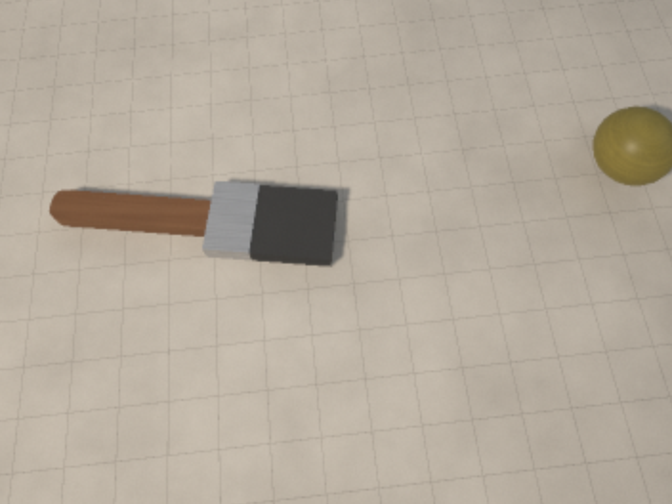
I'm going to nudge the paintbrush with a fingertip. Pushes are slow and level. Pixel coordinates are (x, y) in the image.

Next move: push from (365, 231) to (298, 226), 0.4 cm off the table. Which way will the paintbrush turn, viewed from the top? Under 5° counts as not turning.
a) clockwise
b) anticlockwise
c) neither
c
